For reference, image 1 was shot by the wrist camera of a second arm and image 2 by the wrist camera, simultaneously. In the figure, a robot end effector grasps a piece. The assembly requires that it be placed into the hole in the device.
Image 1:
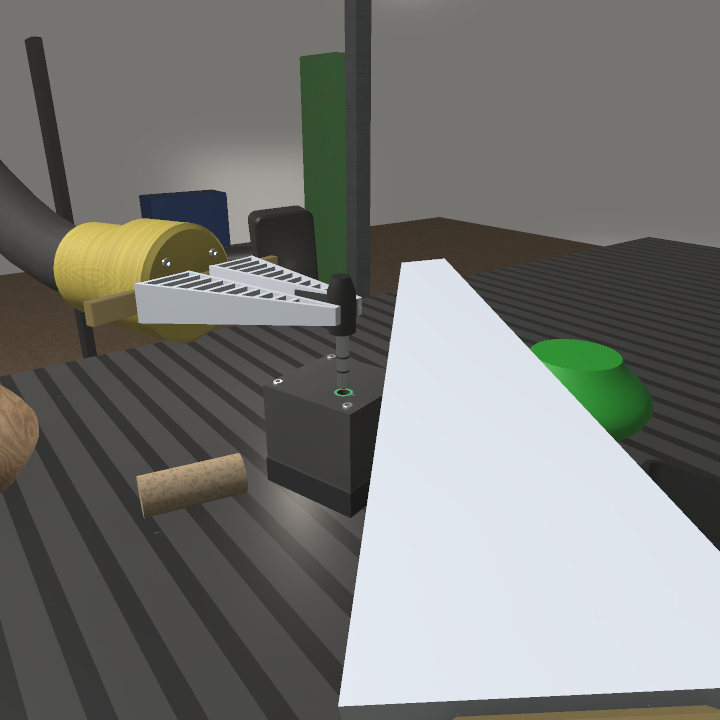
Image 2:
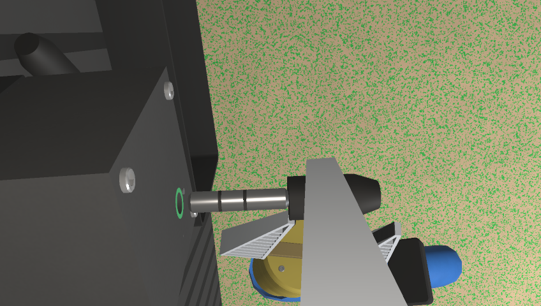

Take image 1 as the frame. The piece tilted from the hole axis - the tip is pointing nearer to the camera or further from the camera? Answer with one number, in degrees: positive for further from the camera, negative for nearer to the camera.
3
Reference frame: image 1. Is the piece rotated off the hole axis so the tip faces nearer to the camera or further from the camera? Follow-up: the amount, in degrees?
further, 3°
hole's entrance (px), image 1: (343, 392)
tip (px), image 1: (343, 386)
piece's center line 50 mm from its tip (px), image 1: (341, 290)
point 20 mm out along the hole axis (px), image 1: (343, 355)
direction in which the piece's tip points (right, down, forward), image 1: [0.01, 0.91, 0.42]
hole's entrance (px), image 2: (179, 203)
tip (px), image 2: (189, 202)
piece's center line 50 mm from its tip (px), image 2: (354, 195)
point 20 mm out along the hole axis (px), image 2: (245, 198)
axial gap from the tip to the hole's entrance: 0.003 m
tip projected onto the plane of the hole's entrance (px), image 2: (179, 203)
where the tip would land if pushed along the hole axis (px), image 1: (343, 392)
